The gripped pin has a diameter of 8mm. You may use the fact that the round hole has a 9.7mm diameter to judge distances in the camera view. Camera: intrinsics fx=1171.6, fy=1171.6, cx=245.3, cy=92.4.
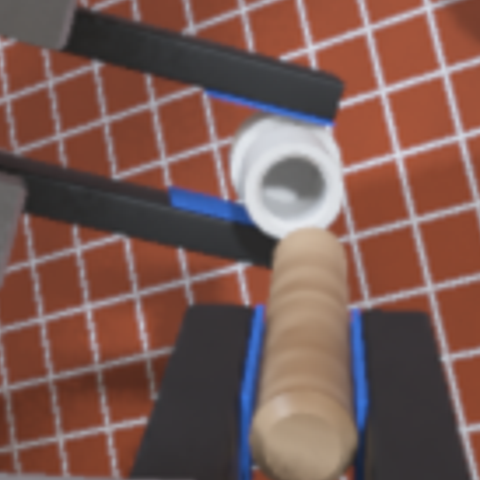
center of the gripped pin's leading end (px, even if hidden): x=310, y=257
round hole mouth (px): x=294, y=191
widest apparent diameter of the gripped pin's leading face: 50 px
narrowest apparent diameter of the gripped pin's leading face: 48 px
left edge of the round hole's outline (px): x=260, y=191
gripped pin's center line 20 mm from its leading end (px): x=307, y=319
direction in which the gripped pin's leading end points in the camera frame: [0.07, -0.16, 0.99]
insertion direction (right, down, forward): [-0.04, -0.15, 0.99]

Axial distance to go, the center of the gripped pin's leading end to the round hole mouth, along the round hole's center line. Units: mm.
Unclear from nearly end-on: about 22 to 40 mm. A side view would settle it.
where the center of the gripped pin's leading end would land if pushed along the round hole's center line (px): x=286, y=185

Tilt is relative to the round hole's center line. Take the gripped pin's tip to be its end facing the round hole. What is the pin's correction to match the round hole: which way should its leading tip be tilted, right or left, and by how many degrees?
Left, 6 degrees

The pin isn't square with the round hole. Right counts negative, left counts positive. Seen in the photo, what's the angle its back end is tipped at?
6°

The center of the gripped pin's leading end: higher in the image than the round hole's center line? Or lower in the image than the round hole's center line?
higher

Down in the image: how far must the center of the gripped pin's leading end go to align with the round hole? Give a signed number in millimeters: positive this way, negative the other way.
0.9
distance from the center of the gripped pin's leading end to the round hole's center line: 1.4 mm
